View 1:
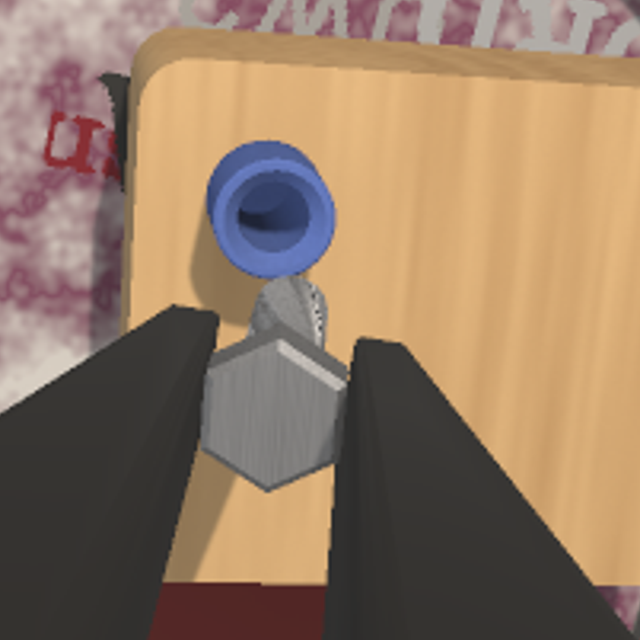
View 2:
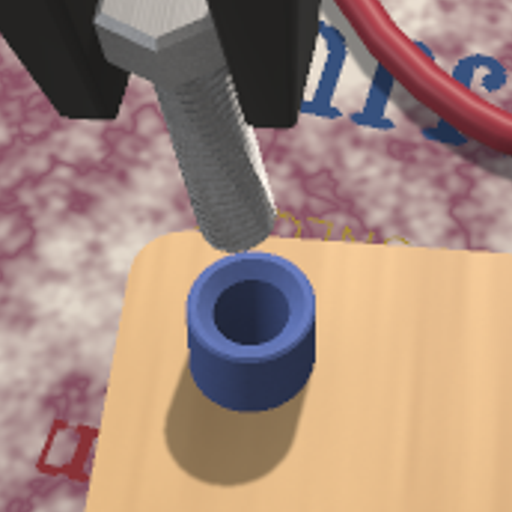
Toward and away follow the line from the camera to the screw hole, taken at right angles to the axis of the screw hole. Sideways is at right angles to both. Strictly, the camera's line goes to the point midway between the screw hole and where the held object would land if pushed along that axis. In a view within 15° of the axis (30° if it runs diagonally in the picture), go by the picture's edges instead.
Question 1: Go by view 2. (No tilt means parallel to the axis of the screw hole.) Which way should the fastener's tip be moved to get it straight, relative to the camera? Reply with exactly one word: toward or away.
away
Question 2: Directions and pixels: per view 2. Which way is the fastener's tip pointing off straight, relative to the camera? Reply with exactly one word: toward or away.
toward
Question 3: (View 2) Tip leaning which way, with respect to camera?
Toward the camera.
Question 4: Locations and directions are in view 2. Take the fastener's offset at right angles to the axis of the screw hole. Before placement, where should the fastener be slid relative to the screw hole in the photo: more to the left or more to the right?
It should be slid more to the right.
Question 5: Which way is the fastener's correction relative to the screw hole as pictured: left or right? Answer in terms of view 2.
Right
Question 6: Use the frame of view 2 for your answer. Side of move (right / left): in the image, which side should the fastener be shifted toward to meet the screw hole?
Right
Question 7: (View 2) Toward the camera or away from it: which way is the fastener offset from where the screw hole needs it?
Toward
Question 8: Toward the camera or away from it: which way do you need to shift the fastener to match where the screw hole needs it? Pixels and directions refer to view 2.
Away
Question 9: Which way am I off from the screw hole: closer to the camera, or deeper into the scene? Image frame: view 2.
Closer to the camera.
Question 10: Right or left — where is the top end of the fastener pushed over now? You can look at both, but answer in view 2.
It is pushed over to the left.
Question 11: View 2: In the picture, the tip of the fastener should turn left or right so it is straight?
left
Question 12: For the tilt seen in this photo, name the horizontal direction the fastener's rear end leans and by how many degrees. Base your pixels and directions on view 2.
Left, 9°
